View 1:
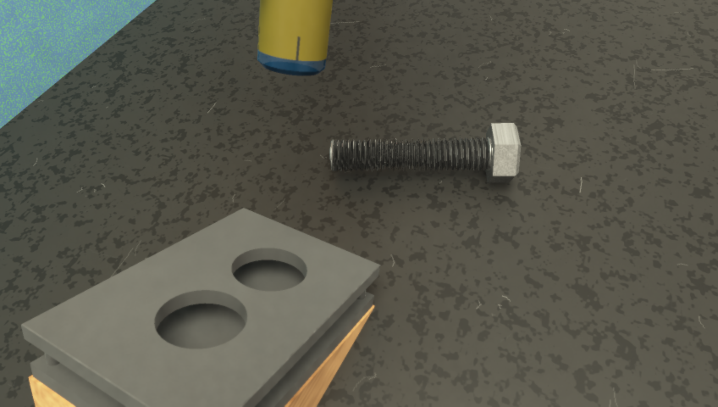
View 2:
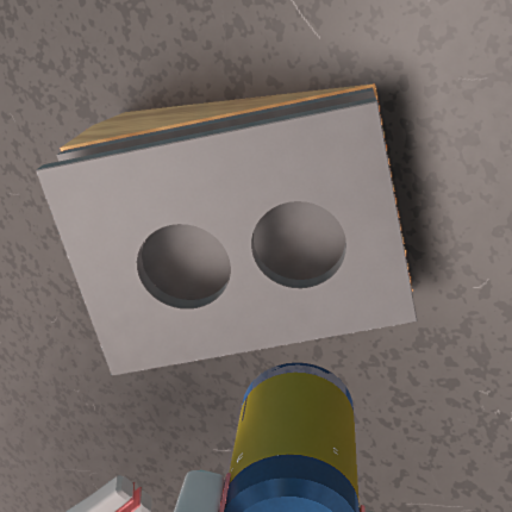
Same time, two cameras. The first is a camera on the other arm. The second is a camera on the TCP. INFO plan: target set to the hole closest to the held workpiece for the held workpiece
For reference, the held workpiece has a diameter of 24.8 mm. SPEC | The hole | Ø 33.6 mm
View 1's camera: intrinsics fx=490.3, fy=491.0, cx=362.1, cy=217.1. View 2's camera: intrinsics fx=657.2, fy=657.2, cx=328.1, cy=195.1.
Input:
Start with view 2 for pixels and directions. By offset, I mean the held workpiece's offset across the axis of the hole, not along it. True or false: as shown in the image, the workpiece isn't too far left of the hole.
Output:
True
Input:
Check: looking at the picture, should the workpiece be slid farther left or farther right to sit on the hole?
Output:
Farther left
